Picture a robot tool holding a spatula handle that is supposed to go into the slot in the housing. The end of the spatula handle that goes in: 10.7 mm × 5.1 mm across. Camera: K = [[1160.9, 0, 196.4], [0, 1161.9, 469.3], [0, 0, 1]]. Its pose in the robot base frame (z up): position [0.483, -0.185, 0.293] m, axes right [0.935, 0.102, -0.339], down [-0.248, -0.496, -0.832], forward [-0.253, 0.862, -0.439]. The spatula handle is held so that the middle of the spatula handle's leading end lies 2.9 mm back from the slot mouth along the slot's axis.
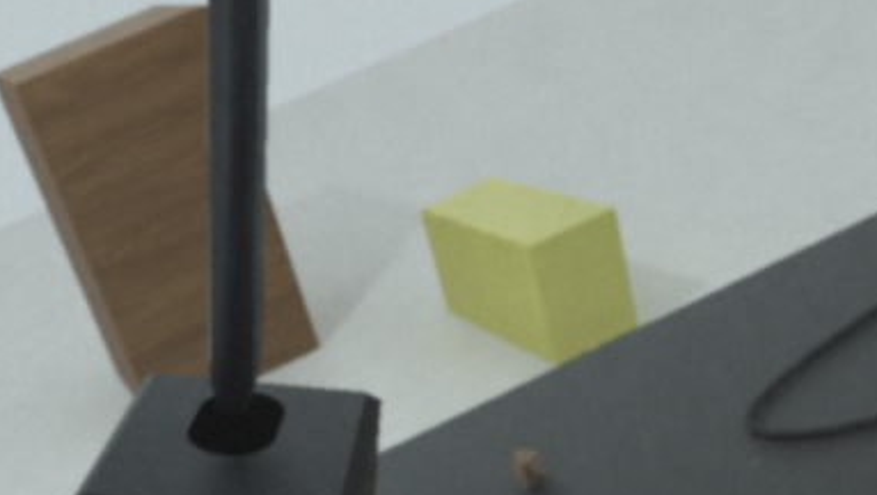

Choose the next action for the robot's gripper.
It's lined up and straight, so guide it straight in.
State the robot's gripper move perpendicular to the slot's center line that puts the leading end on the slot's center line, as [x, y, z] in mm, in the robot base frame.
[0.1, 0.3, 0.0]
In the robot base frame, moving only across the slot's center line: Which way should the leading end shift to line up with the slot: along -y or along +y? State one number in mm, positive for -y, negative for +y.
-0.3
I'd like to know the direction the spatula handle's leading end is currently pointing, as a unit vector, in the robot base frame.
[-0.33, 0.01, -0.94]
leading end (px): (236, 401)
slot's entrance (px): (236, 421)
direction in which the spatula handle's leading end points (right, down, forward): [0.01, 0.86, 0.50]
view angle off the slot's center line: 62 degrees
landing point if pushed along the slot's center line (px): (236, 423)
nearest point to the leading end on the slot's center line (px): (236, 400)
